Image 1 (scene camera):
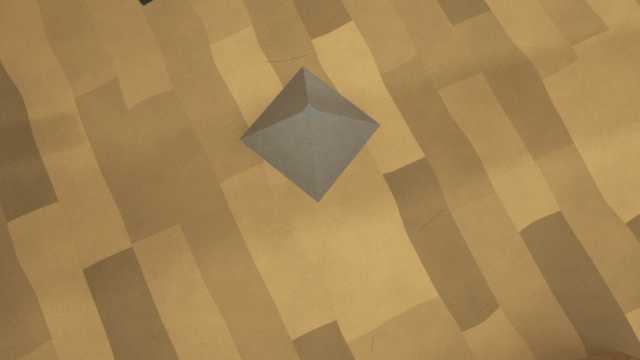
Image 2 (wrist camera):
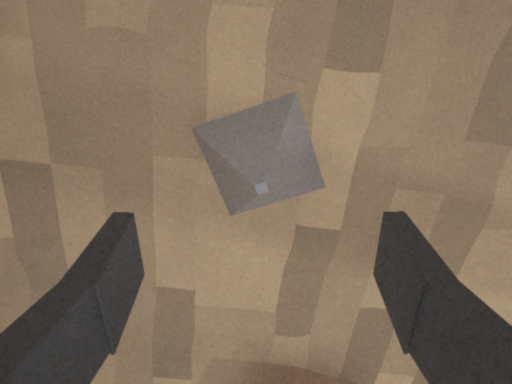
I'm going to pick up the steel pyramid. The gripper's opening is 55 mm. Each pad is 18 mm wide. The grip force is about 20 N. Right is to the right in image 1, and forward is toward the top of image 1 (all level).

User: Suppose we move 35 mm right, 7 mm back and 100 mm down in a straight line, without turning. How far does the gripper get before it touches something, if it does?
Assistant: About 90 mm
